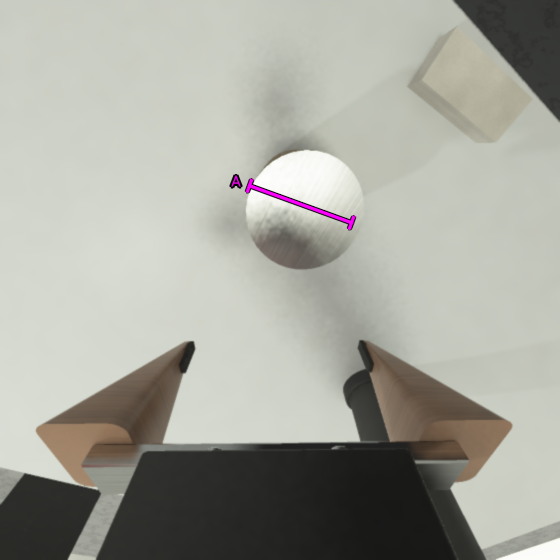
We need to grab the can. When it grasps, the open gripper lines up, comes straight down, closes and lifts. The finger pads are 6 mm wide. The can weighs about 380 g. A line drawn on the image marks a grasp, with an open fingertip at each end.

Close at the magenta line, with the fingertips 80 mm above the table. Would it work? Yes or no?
Yes
